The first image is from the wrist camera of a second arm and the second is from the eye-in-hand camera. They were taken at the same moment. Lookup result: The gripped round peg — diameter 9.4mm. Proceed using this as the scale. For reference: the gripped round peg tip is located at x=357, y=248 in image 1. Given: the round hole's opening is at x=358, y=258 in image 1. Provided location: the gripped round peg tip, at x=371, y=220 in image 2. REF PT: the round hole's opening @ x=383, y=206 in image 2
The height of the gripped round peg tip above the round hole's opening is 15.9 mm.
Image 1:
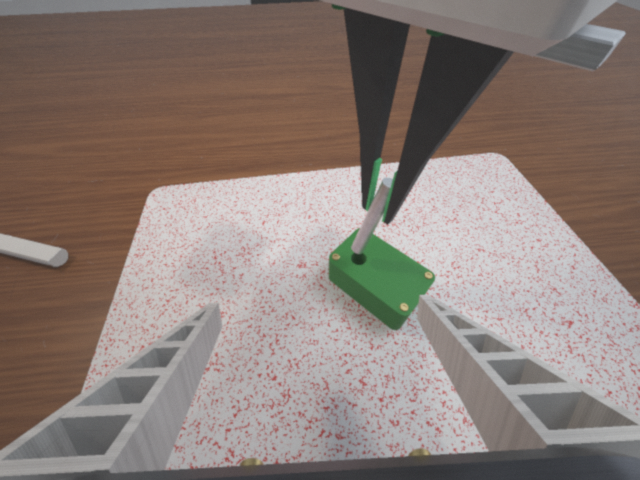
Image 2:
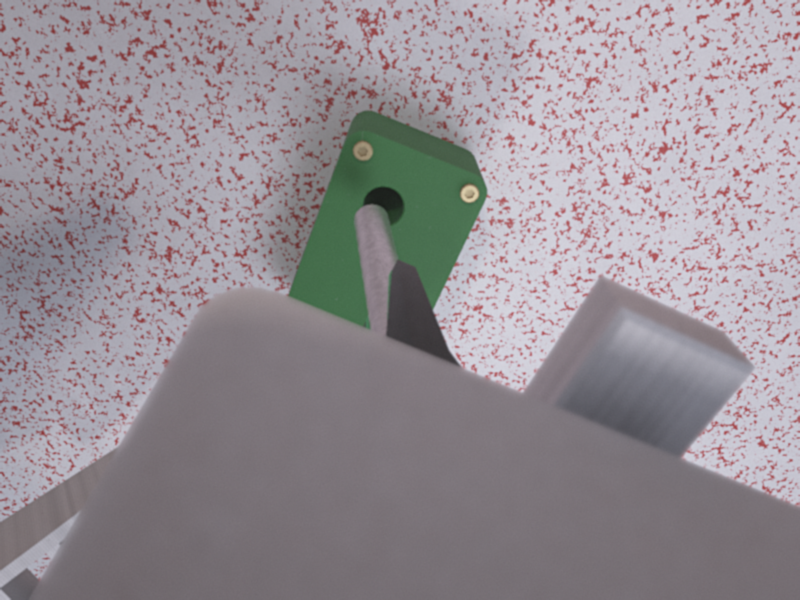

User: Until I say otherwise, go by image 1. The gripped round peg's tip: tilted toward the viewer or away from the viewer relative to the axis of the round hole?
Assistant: toward
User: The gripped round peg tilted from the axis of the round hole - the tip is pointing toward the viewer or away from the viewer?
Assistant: toward
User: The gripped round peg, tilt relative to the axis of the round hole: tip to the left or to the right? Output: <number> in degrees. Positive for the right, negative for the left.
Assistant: -10.9
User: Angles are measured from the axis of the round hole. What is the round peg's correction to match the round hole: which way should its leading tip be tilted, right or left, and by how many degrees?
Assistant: Right, 10.9 degrees
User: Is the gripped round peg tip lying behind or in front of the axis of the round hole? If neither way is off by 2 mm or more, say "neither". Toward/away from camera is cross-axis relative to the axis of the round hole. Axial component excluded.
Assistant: in front
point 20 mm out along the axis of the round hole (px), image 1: x=361, y=242
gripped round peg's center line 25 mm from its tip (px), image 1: x=369, y=225
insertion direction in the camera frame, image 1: [0.01, 0.60, 0.80]
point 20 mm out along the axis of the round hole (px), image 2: x=381, y=230
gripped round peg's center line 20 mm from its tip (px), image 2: x=379, y=259
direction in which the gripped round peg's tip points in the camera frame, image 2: [-0.13, -0.59, 0.80]
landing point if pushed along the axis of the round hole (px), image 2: x=373, y=201
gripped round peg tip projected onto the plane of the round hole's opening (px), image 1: x=355, y=260
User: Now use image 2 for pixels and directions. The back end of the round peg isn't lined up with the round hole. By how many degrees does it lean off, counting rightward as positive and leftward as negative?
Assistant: +8.5°
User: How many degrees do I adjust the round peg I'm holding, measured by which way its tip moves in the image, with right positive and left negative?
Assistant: 8.5°
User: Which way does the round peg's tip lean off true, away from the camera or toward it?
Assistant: Toward
